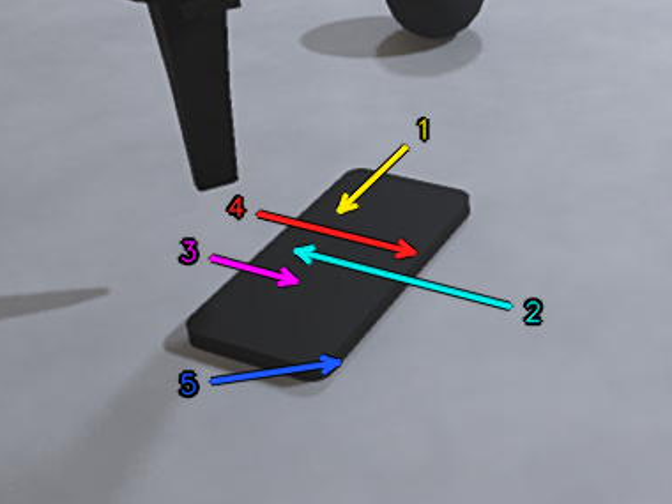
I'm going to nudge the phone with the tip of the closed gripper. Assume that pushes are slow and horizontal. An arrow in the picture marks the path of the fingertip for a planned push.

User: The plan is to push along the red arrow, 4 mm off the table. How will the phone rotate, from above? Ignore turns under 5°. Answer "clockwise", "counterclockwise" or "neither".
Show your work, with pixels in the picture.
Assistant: The push goes from (259, 214) to (412, 252).
In the picture, it goes mostly right.
The center of mass is at (339, 262).
The push's line passes above the center of mass.
Pushing right, above the center of mass, turns it clockwise.
Answer: clockwise
